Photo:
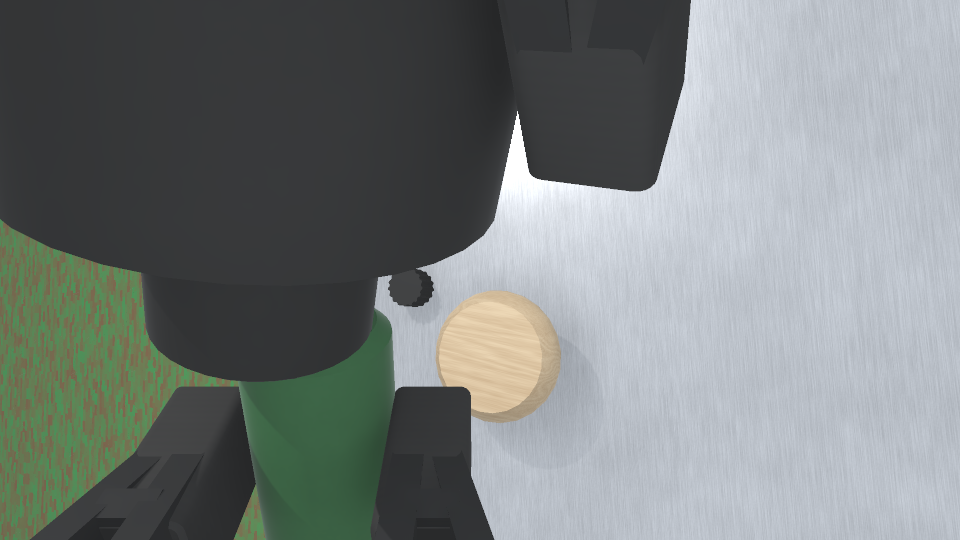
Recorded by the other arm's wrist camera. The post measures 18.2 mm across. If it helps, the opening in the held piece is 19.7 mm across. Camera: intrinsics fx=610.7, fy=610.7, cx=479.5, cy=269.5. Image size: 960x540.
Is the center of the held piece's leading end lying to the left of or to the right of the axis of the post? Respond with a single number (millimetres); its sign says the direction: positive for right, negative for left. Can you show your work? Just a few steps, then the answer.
Leading end at (265, 315), post at (312, 322)
Gap along the axis ≈ 3.1 mm
Pushed straight on, it lands at (269, 339)
Its miss has a component of 45.3 px left
Scale that way ≈ 9.21 px/mm
Offset = 45.3 / 9.21 = 4.9 mm
Answer: -4.9

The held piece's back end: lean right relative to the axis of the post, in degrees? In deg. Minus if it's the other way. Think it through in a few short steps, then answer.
Leading end at (265, 315)
30 mm back along its center line: (273, 24)
If it were straight, that would be at (222, 16)
The difference has a component of 49.8 px right
At about 12.14 px/mm, that's 49.8 / 12.14 = 4.1 mm
Its back end leans asin(4.1 / 30) = 8° that way, so its leading end points left
Answer: 8

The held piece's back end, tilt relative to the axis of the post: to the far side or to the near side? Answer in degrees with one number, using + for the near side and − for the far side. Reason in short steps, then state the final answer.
If it were straight, the held piece would be seen about 63° from end-on
It's seen about 56° from end-on
Its back end leans 63 - 56 = 7° to the near side, so its leading end points to the far side
Answer: 7

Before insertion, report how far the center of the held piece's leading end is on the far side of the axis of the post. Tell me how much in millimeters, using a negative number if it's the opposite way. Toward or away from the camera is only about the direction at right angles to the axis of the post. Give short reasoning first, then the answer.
Leading end at (265, 315), post at (312, 322)
Gap along the axis ≈ 3.1 mm
Pushed straight on, it lands at (269, 339)
Its miss has a component of 10.9 px to the near side
Scale that way ≈ 4.23 px/mm
Offset = 10.9 / 4.23 = 2.6 mm
Answer: -2.6
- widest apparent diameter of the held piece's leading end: 227 px
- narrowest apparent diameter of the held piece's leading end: 120 px
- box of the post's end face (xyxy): [246, 293, 376, 356]
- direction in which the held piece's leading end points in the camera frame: [-0.18, 0.87, 0.46]
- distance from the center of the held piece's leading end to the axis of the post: 5.6 mm
